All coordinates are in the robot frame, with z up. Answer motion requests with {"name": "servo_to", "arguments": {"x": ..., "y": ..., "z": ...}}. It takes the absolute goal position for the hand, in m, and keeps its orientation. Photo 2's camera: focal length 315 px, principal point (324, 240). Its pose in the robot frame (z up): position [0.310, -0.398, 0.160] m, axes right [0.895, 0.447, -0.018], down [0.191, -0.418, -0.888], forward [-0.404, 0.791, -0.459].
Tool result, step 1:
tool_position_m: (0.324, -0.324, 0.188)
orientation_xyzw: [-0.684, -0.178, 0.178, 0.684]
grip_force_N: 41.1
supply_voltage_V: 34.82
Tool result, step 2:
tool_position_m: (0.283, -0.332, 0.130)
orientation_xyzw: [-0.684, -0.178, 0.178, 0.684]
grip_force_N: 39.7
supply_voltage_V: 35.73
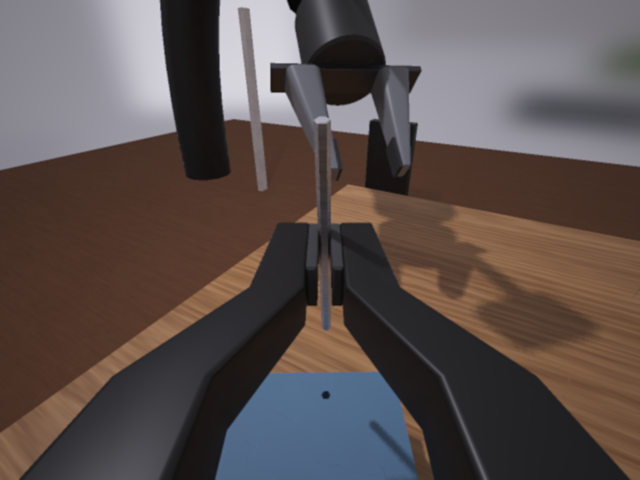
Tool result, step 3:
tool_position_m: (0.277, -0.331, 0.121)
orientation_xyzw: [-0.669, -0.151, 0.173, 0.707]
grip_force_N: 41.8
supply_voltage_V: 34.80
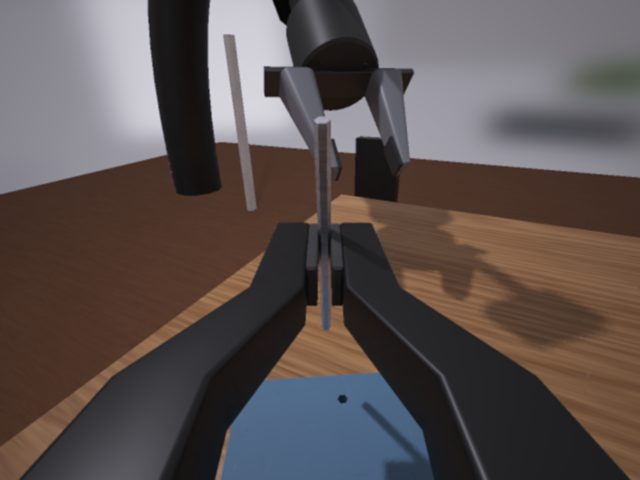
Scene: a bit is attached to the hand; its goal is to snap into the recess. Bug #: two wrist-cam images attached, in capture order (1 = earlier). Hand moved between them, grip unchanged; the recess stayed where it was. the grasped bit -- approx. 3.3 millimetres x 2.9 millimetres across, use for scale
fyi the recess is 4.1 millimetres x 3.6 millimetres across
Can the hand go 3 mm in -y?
{"name": "servo_to", "arguments": {"x": 0.277, "y": -0.334, "z": 0.121}}
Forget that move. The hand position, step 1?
(0.324, -0.324, 0.188)
